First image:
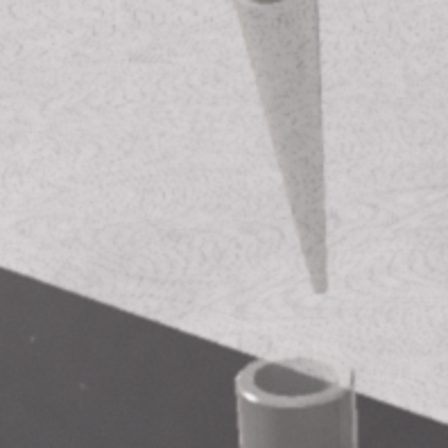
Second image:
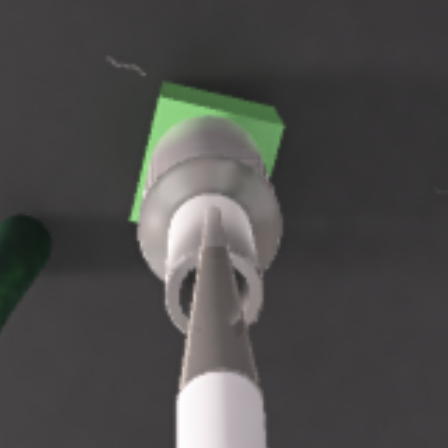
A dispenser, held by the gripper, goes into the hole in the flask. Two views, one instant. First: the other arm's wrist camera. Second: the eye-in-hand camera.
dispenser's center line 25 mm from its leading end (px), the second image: (216, 296)
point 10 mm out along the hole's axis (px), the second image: (215, 310)
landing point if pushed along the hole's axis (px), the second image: (212, 204)

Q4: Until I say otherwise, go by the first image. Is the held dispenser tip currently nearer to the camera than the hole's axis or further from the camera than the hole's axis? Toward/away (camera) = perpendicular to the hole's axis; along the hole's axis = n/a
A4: further
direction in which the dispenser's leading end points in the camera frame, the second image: [0.07, -0.61, 0.79]
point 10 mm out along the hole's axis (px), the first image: (291, 310)
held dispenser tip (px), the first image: (320, 289)
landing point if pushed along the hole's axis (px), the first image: (322, 330)

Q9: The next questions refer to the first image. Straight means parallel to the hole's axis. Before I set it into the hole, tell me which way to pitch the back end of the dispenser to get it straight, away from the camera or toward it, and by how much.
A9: Away from the camera by 17.3°

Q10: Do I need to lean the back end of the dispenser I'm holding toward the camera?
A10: No.
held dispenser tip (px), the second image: (213, 211)
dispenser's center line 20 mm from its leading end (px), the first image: (303, 179)
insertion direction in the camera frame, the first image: [0.07, 0.90, 0.44]
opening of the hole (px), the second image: (214, 295)
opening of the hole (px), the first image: (295, 376)
